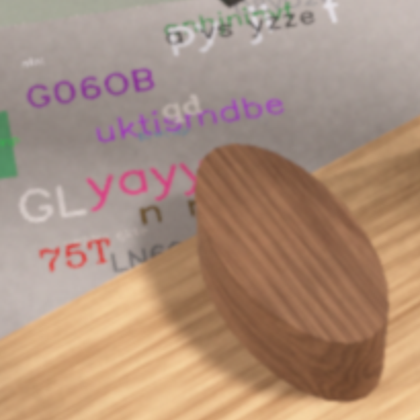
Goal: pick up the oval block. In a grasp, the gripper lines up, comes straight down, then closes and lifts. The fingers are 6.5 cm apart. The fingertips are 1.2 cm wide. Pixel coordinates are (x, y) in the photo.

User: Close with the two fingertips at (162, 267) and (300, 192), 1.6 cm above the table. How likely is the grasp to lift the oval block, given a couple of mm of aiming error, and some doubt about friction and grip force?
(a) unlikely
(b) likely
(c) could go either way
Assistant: b
